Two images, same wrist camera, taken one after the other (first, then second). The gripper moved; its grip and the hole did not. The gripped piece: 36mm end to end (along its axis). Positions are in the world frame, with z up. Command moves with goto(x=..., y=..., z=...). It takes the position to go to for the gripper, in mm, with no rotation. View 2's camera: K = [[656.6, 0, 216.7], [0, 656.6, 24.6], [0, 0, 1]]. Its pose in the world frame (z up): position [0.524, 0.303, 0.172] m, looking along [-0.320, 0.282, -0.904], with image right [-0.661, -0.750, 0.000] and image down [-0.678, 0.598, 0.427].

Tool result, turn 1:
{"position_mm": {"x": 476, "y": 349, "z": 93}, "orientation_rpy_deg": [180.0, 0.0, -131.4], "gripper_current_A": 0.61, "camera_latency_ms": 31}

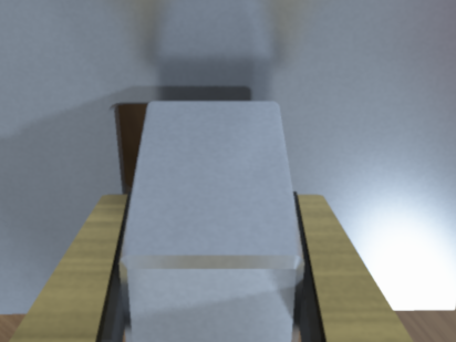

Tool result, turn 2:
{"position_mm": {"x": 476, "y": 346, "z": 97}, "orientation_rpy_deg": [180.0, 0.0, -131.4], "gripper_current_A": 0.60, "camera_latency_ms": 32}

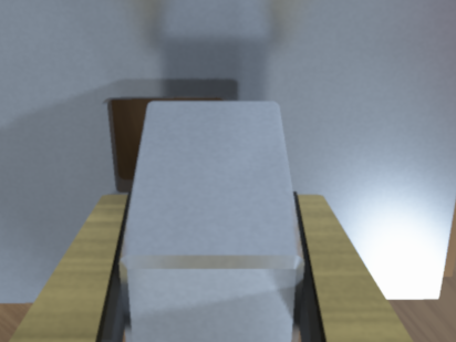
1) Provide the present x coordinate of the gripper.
476 mm

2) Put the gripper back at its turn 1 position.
goto(x=476, y=349, z=93)
